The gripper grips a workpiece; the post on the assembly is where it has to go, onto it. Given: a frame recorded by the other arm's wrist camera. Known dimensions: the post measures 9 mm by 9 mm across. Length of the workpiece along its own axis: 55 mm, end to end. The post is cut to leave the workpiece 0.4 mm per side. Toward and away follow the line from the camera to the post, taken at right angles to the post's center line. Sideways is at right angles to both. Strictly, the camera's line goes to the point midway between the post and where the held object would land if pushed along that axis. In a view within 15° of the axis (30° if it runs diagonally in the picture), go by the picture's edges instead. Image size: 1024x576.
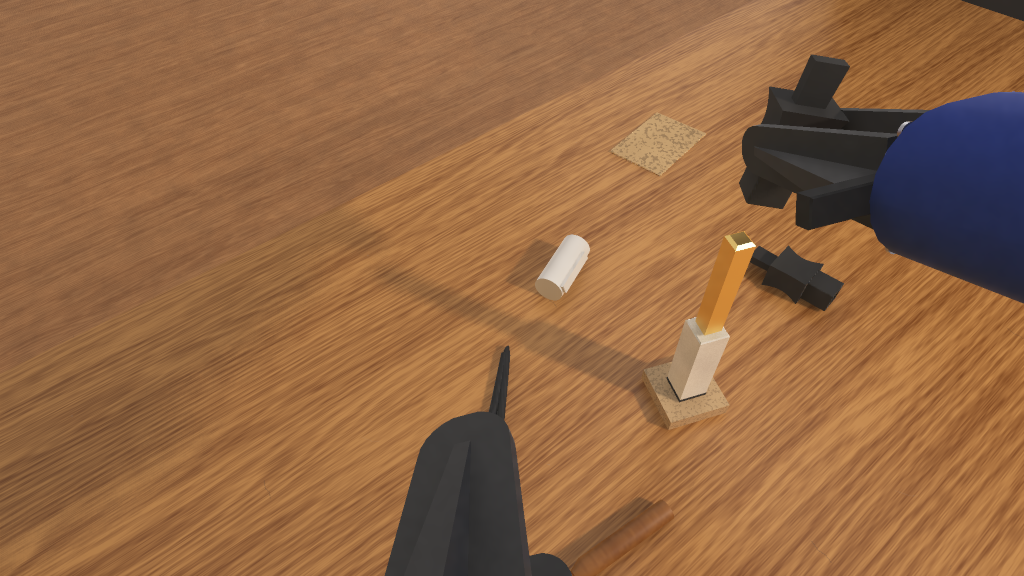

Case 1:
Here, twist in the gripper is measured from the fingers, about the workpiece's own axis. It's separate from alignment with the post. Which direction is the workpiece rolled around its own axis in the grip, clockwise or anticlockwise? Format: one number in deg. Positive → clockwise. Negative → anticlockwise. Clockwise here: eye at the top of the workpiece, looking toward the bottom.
21

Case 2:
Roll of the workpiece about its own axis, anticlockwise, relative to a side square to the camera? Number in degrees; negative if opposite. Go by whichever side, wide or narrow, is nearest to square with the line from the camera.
27

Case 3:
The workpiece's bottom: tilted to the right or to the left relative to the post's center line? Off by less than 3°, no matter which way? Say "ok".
left

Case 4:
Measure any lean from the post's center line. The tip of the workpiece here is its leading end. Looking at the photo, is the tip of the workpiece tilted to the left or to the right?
To the left.

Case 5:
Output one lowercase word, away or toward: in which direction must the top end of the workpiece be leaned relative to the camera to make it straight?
toward

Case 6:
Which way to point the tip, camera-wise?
Away from the camera.

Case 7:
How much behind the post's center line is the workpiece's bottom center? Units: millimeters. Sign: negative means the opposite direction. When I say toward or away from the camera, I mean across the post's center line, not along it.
13.7

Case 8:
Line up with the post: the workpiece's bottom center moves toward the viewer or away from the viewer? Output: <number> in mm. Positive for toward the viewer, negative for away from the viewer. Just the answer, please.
13.7

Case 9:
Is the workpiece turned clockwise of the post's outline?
Yes.
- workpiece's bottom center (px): (760, 195)
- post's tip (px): (740, 238)
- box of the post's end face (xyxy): [729, 231, 752, 245]
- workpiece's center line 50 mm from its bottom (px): (822, 74)
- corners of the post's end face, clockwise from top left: (729, 235), (743, 231), (752, 242), (737, 245)
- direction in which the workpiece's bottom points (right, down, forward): [-0.13, 0.71, 0.69]
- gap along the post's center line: 12.1 mm
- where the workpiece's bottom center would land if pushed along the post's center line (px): (752, 217)
